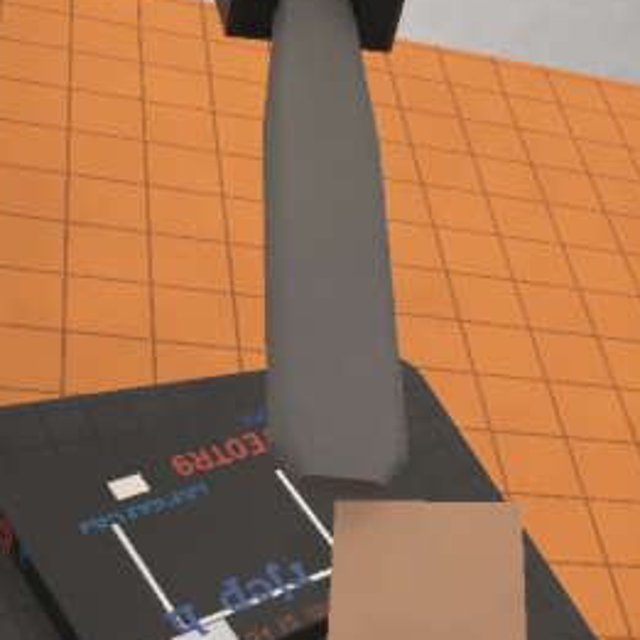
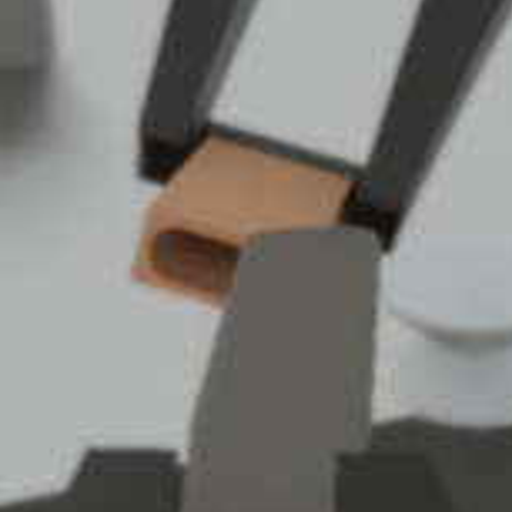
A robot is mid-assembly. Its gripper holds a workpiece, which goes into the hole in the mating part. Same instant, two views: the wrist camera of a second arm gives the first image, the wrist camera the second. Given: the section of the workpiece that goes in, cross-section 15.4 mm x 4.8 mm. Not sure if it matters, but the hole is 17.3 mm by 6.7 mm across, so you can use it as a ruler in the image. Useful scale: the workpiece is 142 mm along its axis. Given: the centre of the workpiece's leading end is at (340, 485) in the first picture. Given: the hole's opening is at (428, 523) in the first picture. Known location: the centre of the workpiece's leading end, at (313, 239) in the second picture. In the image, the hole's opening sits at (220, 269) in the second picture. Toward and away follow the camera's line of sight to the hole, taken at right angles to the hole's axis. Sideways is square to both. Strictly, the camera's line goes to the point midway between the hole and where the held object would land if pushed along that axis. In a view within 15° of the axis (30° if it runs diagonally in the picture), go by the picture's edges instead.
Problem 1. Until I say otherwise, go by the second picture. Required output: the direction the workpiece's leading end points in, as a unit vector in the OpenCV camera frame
[0.09, -0.25, 0.96]

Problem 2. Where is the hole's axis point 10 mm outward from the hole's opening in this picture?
(203, 295)

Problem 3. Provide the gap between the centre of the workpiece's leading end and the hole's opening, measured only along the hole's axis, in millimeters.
1 mm

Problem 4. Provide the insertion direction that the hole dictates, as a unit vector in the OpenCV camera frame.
[0.18, -0.22, 0.96]

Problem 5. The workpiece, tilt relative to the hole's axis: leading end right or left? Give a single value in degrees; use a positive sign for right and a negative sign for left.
-5

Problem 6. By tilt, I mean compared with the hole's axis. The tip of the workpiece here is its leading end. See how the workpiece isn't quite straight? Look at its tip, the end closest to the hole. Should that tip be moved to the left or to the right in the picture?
Right

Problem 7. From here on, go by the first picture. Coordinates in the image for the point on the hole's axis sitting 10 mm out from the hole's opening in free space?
(428, 447)

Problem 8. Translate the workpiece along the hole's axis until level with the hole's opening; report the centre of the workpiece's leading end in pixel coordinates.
(340, 489)

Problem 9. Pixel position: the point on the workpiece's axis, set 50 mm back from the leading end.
(322, 151)

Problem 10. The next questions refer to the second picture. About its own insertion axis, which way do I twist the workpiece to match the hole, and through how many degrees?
Clockwise, through 18 degrees.

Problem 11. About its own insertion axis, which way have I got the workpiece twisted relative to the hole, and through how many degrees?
Counterclockwise, through 18 degrees.

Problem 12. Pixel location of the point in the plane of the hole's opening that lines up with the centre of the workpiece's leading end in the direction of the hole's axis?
(313, 237)

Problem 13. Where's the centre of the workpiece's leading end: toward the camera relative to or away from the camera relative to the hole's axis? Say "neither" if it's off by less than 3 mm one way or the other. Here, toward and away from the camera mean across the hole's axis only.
toward

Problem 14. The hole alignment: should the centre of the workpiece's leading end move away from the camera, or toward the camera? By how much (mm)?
away, 9 mm

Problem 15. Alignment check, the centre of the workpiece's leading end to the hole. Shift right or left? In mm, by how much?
left, 7 mm

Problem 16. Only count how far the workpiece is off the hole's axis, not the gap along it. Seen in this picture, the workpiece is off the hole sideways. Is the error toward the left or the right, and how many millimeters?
Toward the right, 7 mm

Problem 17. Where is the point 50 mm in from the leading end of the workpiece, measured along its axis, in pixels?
(281, 417)

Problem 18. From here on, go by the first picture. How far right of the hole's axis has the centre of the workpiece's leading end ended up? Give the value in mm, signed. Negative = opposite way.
-9

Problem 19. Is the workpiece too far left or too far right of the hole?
left

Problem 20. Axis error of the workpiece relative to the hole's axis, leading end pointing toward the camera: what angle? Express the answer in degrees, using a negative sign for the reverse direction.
1
